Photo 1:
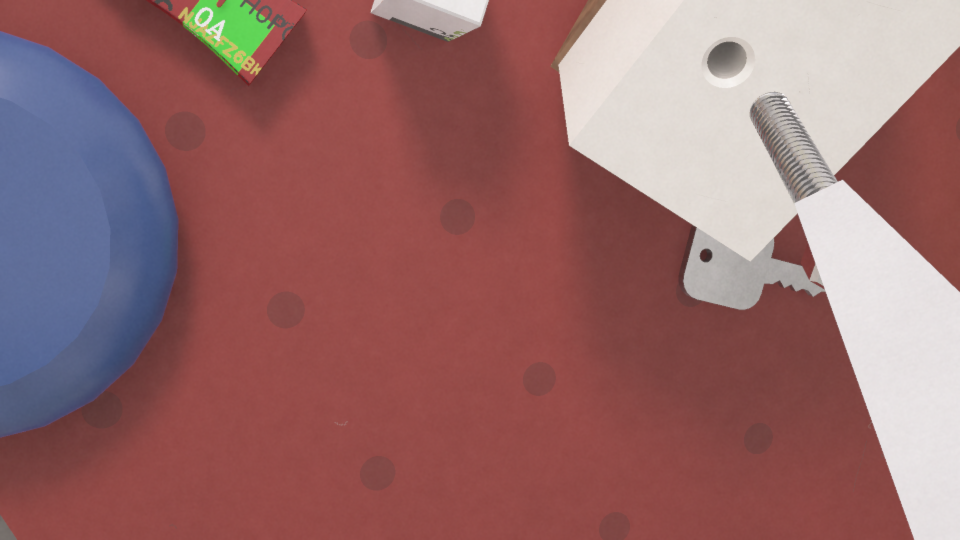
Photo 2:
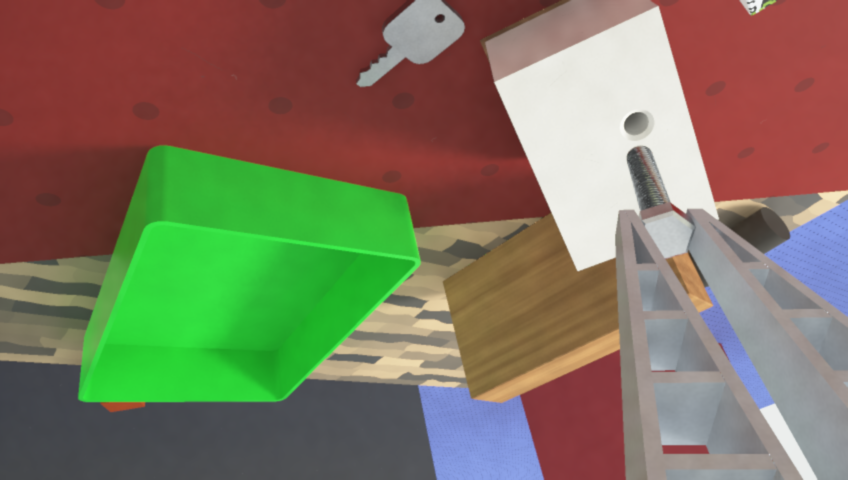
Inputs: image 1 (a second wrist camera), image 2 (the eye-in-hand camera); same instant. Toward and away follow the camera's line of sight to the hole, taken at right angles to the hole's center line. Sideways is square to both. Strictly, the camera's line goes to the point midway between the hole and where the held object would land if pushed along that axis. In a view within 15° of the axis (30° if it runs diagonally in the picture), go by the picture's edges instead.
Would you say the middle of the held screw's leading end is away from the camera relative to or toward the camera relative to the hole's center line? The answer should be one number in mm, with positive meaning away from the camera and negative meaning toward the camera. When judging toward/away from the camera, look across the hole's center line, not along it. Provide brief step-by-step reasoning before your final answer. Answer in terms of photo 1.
Photo 1: tip at [768, 108], hole at [728, 62]
Photo 2: tip at [639, 156], hole at [637, 125]
Let g be the gap along the axis, d the offset away from photo 1's camera, and s the offset to the right in photo 1
s ≈ 2.3 mm
In photo 1 it looks 11.6 mm out along the axis: 0.4 g + 0.92 d - 0.01 s = 11.6
In photo 2 it looks 8.2 mm out along the axis: 0.45 g - 0.53 d + 0.72 s = 8.2
Solving: g = 19.5 mm, d = 4.2 mm
Final answer: +4.2

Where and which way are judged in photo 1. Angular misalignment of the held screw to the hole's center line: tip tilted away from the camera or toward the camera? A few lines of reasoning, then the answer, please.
If it were straight, the held screw would be seen about 27° from end-on
It's seen about 35° from end-on
Its tail end leans 35 - 27 = 8° away from the camera, so its tip points toward the camera
Final answer: Toward

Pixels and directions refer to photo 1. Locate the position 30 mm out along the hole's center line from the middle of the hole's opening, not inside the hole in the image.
[760, 119]

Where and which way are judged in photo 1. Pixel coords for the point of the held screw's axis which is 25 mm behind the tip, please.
[809, 181]

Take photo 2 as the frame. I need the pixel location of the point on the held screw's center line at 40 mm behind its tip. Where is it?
[659, 220]

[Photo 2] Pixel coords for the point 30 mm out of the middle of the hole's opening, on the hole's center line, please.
[665, 163]

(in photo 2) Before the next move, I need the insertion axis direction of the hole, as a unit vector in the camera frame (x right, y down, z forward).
[0.03, -0.52, 0.85]

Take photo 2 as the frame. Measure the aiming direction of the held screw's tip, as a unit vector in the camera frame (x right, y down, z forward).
[0.16, -0.52, 0.84]

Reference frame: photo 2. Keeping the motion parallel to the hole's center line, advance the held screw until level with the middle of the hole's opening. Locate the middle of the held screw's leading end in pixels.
[623, 132]

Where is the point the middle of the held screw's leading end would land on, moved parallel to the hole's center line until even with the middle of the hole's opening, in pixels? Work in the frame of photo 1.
[747, 73]

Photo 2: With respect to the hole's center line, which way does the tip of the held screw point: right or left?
Right

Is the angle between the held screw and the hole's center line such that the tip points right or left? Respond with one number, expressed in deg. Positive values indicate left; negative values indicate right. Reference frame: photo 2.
-8
